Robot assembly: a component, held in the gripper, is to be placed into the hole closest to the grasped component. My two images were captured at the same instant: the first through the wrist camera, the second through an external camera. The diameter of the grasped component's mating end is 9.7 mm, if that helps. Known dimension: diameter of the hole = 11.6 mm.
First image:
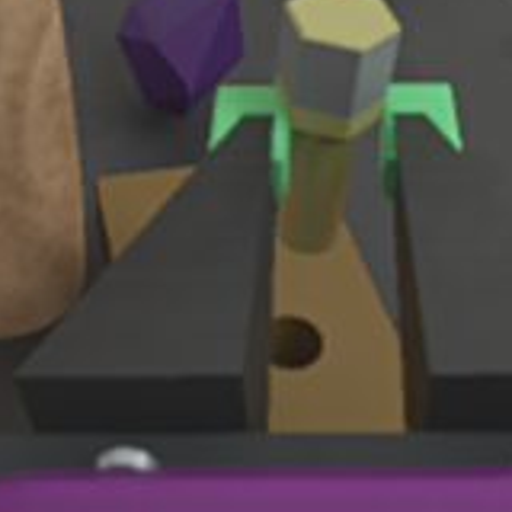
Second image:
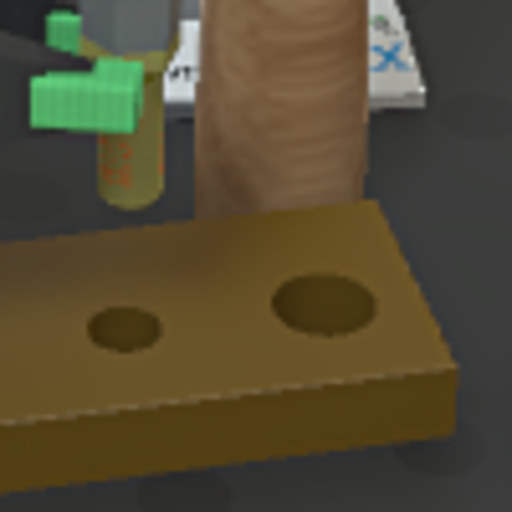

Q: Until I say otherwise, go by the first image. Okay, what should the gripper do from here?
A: It's lined up and straight, so slide it straight in.
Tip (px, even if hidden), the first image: [306, 237]
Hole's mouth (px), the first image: [290, 342]
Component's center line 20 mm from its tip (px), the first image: [322, 137]
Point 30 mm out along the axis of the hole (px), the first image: [310, 216]
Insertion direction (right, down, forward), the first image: [-0.12, 0.76, 0.64]
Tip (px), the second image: [130, 194]
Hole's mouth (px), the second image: [124, 329]
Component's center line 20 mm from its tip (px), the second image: [131, 82]
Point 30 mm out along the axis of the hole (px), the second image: [125, 166]
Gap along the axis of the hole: 2.5 cm
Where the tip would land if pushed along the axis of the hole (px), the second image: [128, 329]
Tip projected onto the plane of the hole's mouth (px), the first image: [290, 339]
